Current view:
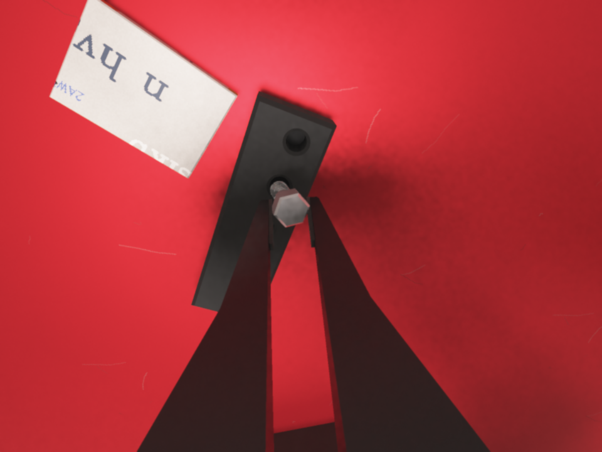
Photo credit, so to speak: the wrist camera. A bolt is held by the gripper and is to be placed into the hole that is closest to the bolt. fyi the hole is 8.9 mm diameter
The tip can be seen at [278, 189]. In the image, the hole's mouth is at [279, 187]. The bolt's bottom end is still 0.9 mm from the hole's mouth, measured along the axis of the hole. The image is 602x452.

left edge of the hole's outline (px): [269, 187]
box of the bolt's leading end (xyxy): [270, 181, 287, 197]
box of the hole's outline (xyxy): [269, 177, 289, 196]
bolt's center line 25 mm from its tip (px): [291, 210]
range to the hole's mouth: 16.1 cm
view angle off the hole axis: 20 degrees
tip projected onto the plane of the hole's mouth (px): [278, 188]
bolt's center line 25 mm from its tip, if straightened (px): [278, 212]

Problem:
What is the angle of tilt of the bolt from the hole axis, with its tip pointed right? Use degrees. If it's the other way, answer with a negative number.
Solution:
-11

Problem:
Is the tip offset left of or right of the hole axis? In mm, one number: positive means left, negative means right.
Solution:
0.4

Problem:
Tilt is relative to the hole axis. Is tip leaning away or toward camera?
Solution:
away
